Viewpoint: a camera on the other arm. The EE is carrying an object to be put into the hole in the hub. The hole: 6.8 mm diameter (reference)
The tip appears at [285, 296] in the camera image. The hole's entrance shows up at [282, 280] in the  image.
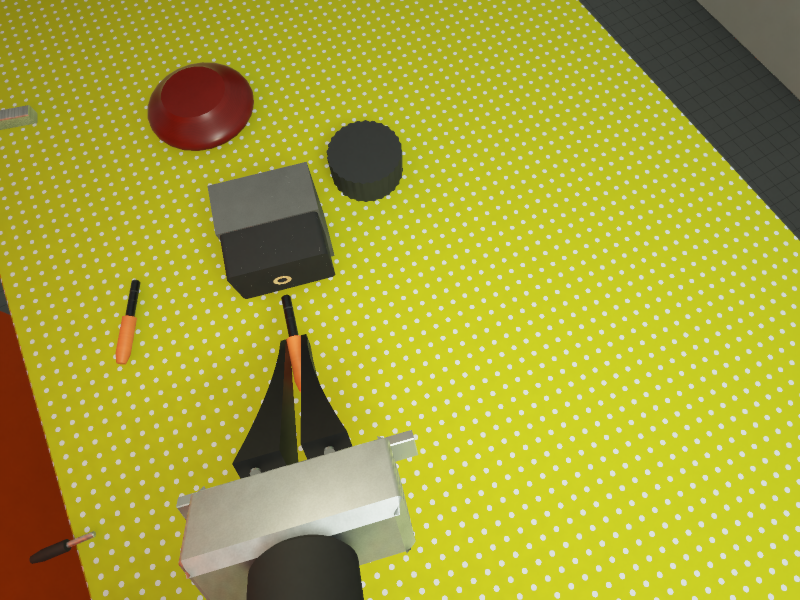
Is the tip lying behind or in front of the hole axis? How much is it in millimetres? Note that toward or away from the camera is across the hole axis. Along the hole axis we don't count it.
0.0 mm
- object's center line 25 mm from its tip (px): [292, 330]
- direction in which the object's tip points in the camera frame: [-0.26, -0.91, 0.33]
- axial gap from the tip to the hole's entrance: 11.8 mm
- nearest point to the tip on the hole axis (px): [285, 296]
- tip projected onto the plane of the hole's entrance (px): [282, 280]
